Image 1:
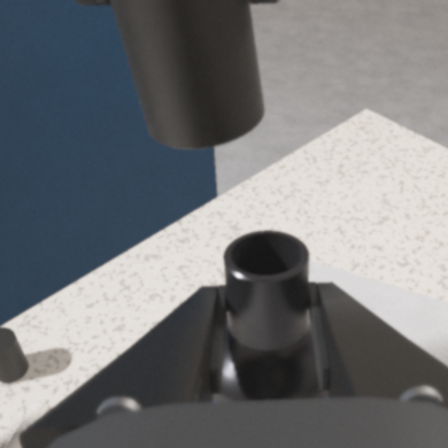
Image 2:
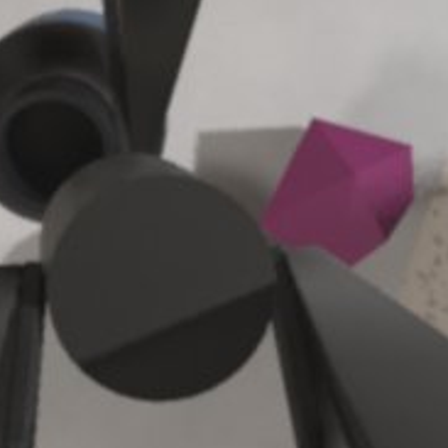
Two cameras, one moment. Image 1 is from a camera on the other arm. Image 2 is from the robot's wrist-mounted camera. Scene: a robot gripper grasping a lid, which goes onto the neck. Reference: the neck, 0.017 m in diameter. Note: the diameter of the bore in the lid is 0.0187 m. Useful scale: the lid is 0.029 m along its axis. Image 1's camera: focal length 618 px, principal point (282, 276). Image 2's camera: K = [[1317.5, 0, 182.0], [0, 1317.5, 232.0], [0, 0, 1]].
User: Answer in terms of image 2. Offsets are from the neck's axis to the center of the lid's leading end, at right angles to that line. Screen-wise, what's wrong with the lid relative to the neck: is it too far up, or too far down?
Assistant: It's too far down on the screen.
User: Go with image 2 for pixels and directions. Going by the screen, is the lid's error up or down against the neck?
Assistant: The error is down on the screen.
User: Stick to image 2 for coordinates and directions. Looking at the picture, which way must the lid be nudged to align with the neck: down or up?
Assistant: Up
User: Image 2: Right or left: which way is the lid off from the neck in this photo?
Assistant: It's off to the right.
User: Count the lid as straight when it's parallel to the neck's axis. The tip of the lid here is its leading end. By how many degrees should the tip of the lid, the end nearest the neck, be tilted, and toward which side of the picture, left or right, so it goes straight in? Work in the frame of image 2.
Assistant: 6° to the right
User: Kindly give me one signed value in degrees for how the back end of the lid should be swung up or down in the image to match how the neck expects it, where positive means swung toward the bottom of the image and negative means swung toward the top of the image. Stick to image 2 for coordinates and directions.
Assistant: +5°
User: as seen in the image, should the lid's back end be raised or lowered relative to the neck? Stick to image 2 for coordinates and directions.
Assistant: it should be lowered.
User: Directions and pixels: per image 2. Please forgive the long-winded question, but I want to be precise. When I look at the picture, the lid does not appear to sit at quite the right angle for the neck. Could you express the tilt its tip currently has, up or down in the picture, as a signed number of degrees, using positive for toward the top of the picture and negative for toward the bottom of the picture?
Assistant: -5°
